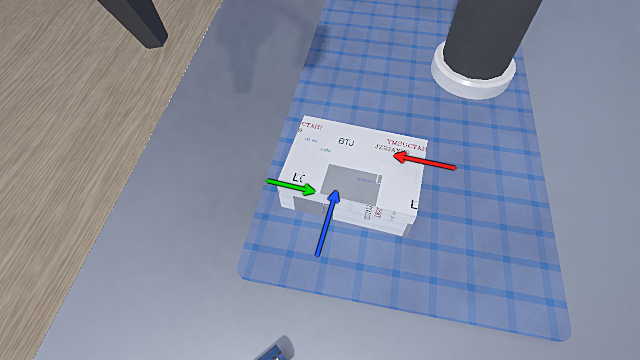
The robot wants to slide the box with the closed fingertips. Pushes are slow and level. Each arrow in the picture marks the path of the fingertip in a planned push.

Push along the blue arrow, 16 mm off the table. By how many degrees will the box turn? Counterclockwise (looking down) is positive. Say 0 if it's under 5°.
-9
